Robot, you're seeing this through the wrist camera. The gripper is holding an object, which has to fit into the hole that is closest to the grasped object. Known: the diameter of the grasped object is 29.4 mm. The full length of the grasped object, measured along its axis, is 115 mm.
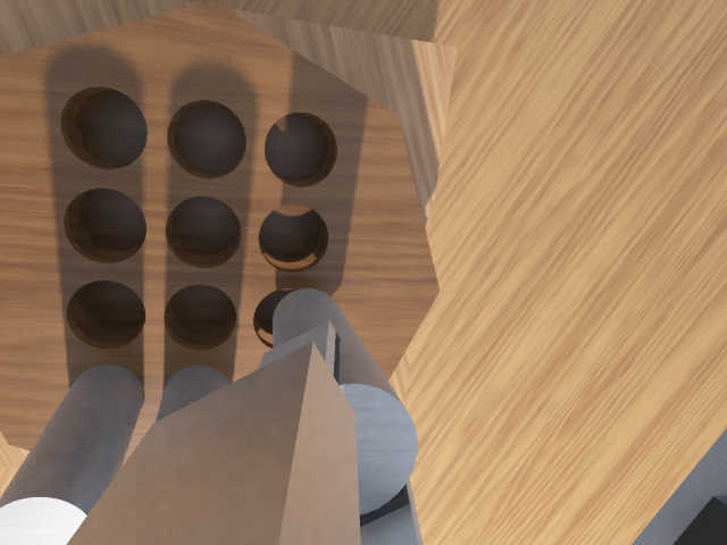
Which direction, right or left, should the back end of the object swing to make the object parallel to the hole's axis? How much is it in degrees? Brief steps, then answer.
Tip at (307, 322)
10 mm back along its center line: (309, 327)
If it were straight, that would be at (310, 330)
The difference has a component of 0.4 px left
At about 2.47 px/mm, that's 0.4 / 2.47 = 0.2 mm
Its back end leans asin(0.2 / 10) = 1° that way, so its tip points right
Answer: right, 1°
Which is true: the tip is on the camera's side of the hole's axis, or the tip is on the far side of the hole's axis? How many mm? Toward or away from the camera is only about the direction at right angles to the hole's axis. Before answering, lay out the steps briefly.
Tip at (307, 322), hole at (287, 320)
Gap along the axis ≈ 11.6 mm
Pushed straight in, it lands at (303, 312)
Its miss has a component of 1.9 px towards the camera
Scale that way ≈ 2.09 px/mm
Offset = 1.9 / 2.09 = 0.9 mm
Answer: camera's side, 0.9 mm
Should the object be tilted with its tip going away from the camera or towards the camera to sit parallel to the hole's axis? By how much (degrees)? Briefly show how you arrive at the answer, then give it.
If it were straight, the object would be seen about 22° from end-on
It's seen about 14° from end-on
Its back end leans 22 - 14 = 8° towards the camera, so its tip points away from the camera
Answer: towards, 8°
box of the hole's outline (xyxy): [253, 288, 320, 351]
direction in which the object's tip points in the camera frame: [-0.17, -0.14, 0.98]
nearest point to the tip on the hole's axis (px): (290, 329)
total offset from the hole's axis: 8.0 mm
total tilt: 8°
